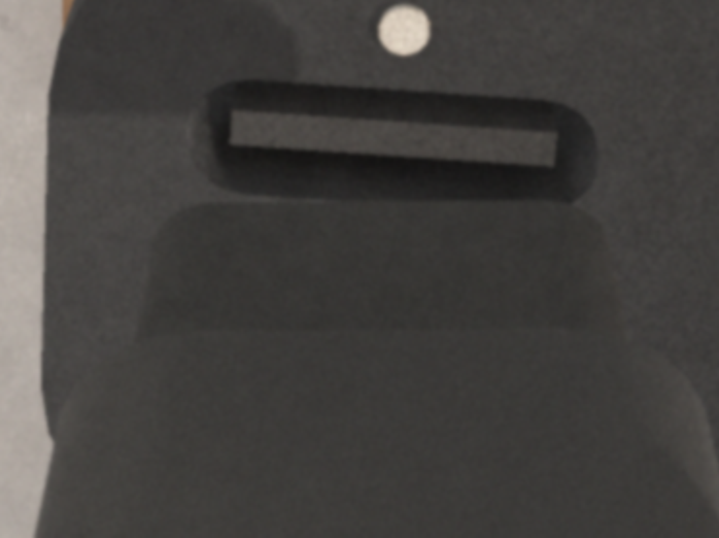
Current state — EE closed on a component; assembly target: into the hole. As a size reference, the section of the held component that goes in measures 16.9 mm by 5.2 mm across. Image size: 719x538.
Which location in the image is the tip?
(380, 258)
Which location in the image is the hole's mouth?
(393, 147)
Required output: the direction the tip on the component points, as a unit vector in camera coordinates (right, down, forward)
[-0.01, -0.37, 0.93]
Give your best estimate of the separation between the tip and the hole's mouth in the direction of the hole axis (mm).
10.1 mm
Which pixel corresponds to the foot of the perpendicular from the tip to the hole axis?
(394, 279)
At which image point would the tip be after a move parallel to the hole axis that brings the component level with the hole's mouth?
(381, 128)
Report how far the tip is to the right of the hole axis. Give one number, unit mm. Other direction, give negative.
-0.5
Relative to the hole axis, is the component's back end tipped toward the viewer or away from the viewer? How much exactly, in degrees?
Away, 2 degrees
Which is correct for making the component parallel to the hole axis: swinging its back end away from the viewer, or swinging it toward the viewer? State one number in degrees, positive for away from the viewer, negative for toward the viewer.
-2
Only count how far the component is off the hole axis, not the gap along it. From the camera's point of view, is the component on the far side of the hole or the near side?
The near side
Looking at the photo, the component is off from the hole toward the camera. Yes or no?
Yes
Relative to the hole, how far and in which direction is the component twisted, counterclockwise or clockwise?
It's twisted 4° counterclockwise.
